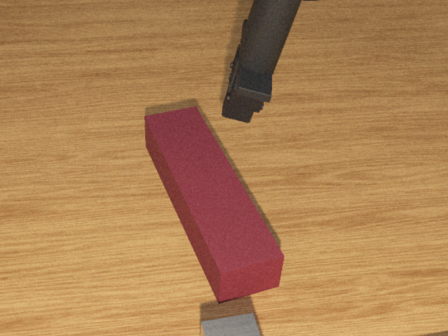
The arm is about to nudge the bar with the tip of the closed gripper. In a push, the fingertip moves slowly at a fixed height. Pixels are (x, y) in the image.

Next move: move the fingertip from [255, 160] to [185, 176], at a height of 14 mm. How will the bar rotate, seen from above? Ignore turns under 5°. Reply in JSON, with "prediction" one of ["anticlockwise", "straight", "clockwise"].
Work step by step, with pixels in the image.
In the image, it goes mostly left.
The center of mass is at [206, 194].
The push's line passes above the center of mass.
Pushing left, above the center of mass, turns it counterclockwise.
Answer: {"prediction": "anticlockwise"}
